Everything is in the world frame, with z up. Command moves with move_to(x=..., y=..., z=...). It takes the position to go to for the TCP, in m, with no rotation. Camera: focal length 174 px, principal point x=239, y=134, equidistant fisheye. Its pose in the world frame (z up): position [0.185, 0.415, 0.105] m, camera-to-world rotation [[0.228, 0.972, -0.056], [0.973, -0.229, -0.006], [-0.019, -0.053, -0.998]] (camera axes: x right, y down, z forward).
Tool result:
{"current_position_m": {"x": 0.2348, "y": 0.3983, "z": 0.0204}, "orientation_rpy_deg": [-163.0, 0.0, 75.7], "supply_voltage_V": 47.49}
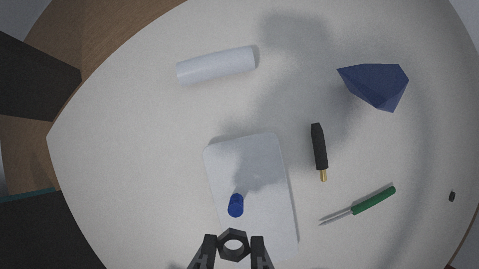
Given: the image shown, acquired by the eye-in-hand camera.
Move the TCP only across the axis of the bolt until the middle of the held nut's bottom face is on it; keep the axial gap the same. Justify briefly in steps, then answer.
Now at {"x": 0.2348, "y": 0.3983, "z": 0.0204}
Move by {"x": -0.0121, "y": 0.0034, "z": 0.0000}
x: 0.2348 - 0.0121 = 0.2227
y: 0.3983 + 0.0034 = 0.4017
z: 0.0204 + 0.0000 = 0.0204
So: move_to(x=0.2227, y=0.4017, z=0.0204)
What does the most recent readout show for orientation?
[-163.0, 0.0, 75.7]
